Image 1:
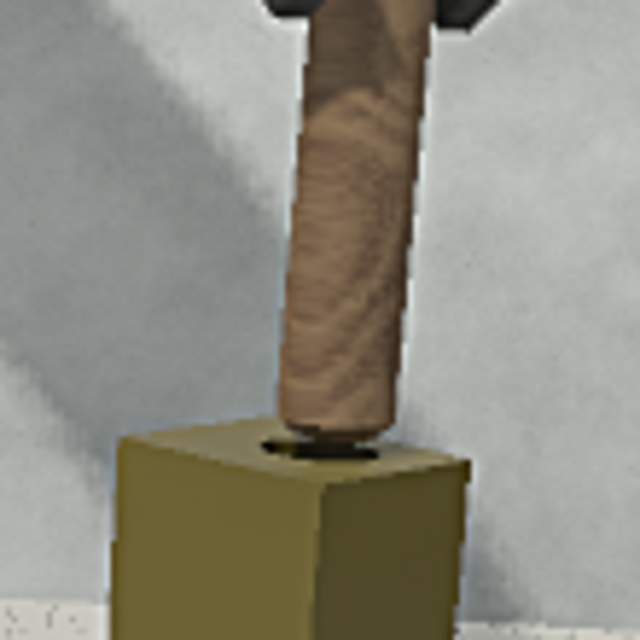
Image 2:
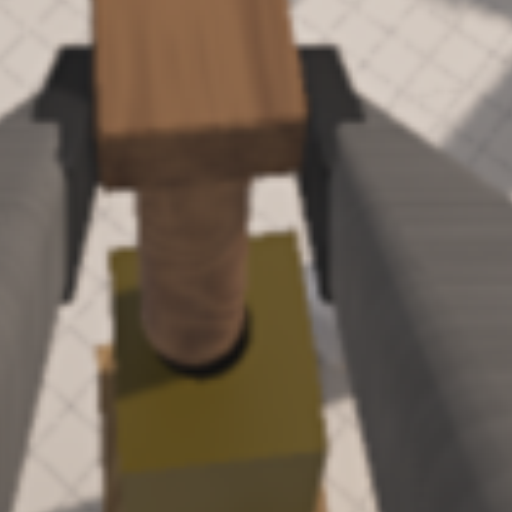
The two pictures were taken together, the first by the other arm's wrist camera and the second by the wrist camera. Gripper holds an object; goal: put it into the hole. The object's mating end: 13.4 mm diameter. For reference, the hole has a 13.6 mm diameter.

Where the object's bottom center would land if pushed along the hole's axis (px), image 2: (192, 322)
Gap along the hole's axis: 2.0 mm
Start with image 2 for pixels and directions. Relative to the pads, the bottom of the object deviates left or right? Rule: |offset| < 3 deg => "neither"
neither
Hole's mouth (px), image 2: (201, 327)
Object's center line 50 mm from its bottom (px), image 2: (193, 139)
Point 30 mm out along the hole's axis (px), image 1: (343, 179)
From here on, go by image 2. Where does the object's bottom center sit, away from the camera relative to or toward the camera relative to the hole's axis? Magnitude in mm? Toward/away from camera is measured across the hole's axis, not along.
Away, 0.7 mm
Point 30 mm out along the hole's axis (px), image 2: (202, 233)
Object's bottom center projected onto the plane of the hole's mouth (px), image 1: (332, 450)
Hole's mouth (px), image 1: (320, 450)
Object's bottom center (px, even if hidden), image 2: (192, 316)
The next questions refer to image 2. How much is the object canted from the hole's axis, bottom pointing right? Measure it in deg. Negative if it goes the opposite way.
0
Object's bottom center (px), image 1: (334, 432)
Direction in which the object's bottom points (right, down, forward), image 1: [-0.09, 0.96, 0.26]
